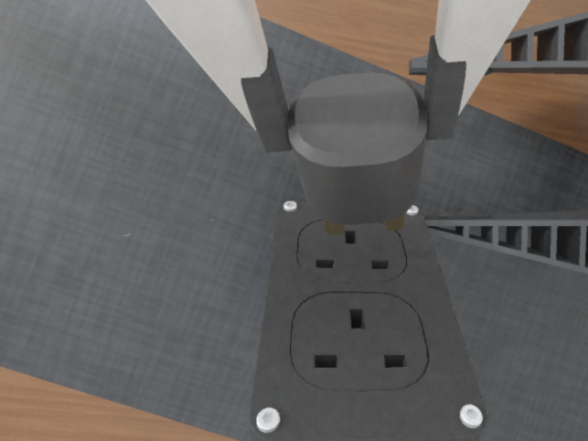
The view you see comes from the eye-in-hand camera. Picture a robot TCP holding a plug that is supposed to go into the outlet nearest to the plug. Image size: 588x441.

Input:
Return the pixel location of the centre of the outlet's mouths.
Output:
(351, 248)

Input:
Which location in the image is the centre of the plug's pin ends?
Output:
(363, 205)

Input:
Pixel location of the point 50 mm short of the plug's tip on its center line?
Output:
(357, 120)

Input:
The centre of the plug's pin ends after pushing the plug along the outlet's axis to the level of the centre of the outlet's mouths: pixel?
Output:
(358, 251)

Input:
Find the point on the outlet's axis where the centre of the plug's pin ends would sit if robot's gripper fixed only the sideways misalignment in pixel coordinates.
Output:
(356, 203)

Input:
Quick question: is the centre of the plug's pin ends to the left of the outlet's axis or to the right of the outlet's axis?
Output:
right

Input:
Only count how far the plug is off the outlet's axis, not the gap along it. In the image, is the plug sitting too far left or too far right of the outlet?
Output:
Right

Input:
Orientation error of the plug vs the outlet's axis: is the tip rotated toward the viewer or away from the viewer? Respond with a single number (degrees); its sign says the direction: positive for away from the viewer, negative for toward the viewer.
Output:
26
